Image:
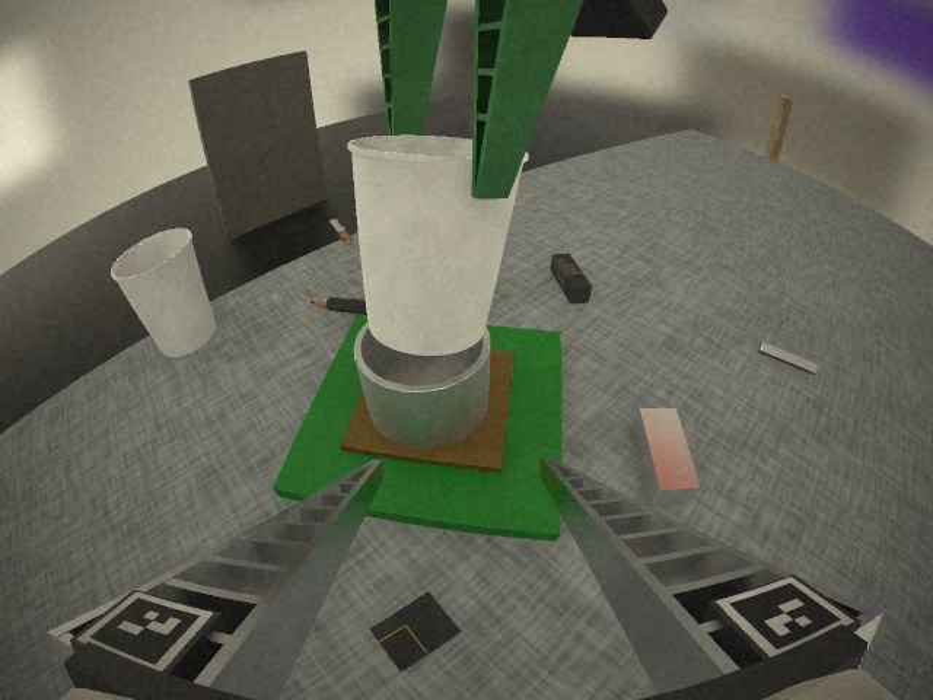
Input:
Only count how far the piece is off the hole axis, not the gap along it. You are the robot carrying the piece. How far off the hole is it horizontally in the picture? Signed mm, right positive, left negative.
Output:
+3.3 mm
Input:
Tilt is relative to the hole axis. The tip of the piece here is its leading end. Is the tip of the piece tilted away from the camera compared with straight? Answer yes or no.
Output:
no
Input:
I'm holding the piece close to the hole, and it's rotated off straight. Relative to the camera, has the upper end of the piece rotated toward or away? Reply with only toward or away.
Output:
away
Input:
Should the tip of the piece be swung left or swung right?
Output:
It should be swung right.
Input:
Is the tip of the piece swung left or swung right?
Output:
It's swung left.
